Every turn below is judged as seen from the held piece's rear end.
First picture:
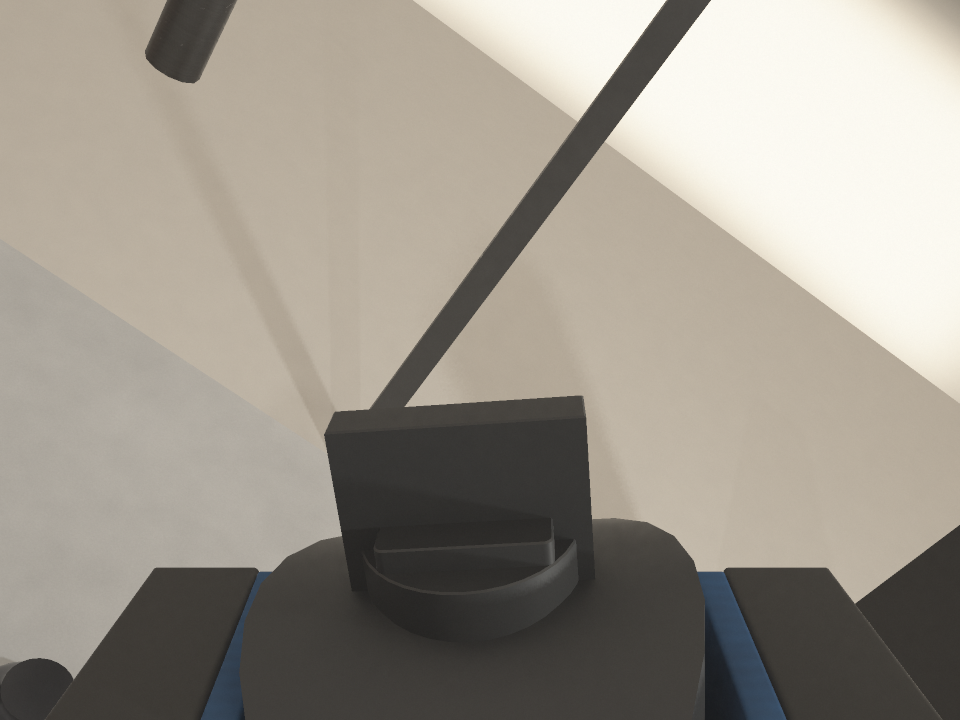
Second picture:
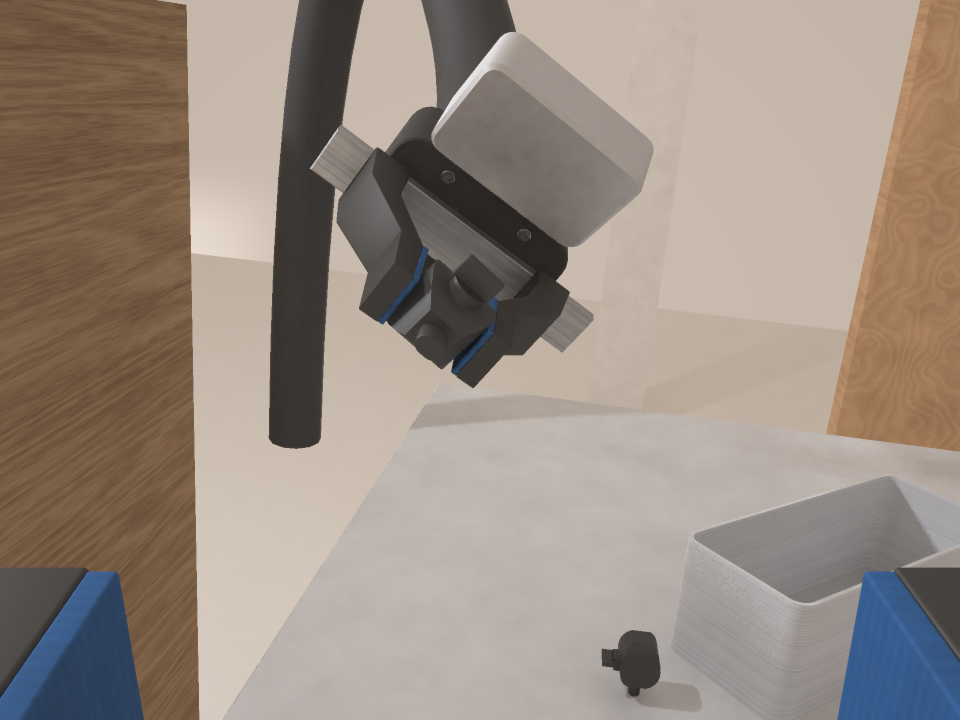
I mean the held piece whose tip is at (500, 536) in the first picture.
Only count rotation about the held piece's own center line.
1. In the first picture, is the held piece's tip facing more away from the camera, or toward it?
Away
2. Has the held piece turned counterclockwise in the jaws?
Yes
